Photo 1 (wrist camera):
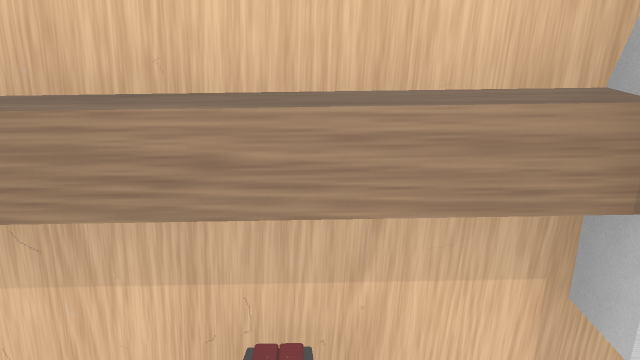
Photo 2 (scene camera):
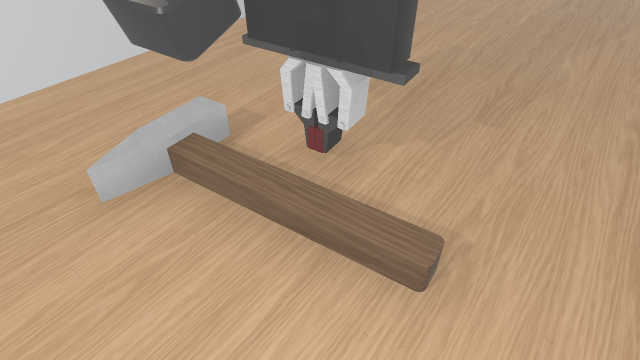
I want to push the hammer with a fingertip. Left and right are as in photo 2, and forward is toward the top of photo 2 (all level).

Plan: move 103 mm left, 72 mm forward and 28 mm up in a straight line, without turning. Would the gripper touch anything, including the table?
No
